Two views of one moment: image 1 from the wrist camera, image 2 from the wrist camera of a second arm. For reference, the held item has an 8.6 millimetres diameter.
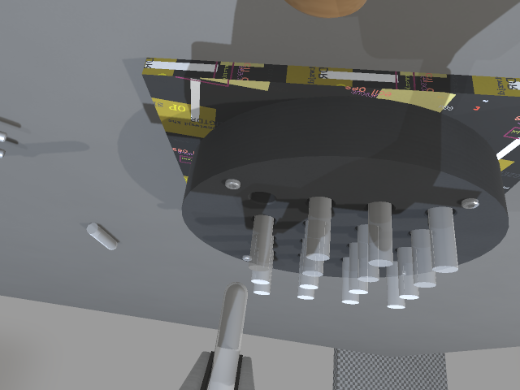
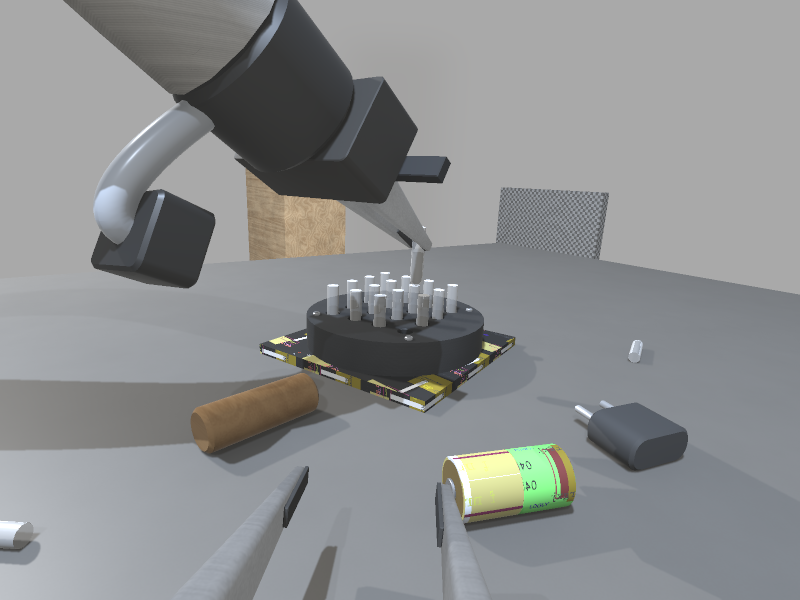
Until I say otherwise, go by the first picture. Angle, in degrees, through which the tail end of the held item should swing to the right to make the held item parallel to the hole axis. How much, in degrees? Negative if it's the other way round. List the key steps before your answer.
Tip at (237, 282)
30 mm back along its center line: (224, 370)
If it were straight, that would be at (226, 370)
The difference has a component of 1.6 px to the left
At about 2.97 px/mm, that's 1.6 / 2.97 = 0.5 mm
Its tail end leans asin(0.5 / 30) = 1° that way, so its tip points to the right
Final answer: 1
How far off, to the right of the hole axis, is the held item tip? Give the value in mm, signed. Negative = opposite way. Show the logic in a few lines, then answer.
Tip at (237, 282), hole at (262, 198)
Gap along the axis ≈ 33.9 mm
Pushed straight in, it lands at (248, 199)
Its miss has a component of 13.6 px to the left
Scale that way ≈ 2.49 px/mm
Offset = 13.6 / 2.49 = 5.5 mm
Final answer: -5.5
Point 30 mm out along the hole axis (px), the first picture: (253, 271)
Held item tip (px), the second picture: (415, 285)
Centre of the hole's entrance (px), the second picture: (405, 331)
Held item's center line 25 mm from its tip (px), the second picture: (418, 249)
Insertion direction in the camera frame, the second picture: [-0.04, 0.97, 0.25]
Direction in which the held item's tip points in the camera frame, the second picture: [-0.06, 0.96, 0.27]
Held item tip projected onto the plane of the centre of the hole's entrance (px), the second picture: (413, 332)
